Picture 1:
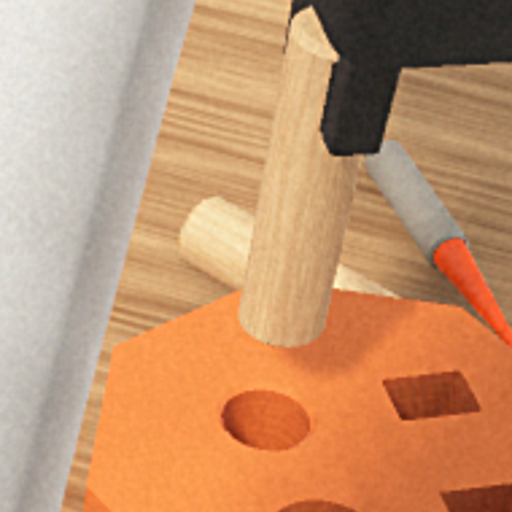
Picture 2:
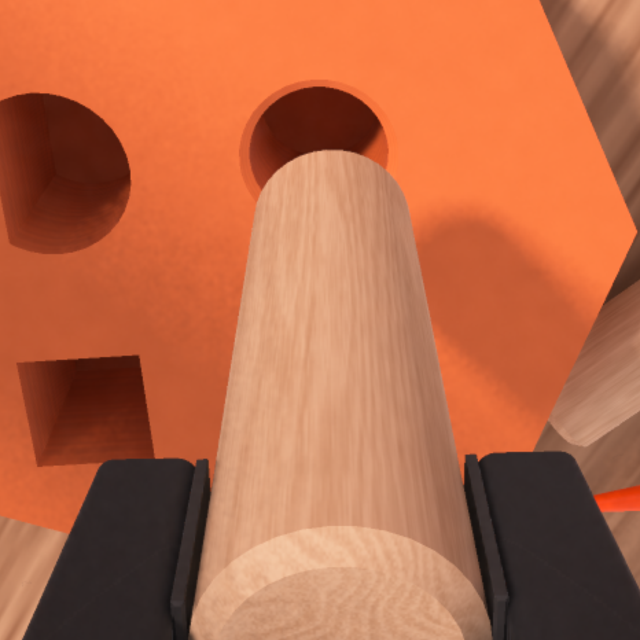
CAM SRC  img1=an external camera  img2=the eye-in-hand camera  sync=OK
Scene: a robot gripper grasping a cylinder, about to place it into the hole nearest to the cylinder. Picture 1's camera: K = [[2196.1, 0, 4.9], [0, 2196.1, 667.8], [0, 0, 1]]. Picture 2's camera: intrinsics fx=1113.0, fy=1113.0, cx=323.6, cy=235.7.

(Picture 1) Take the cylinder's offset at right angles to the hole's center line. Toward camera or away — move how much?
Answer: 1.7 mm toward the camera.
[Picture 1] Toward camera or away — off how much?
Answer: 1.7 mm away from the camera.
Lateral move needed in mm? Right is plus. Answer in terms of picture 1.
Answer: 1.4 mm
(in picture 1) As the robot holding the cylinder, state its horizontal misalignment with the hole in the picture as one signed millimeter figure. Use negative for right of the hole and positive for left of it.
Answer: +1.4 mm
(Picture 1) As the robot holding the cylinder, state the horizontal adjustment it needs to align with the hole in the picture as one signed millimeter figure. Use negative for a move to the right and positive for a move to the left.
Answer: -1.4 mm
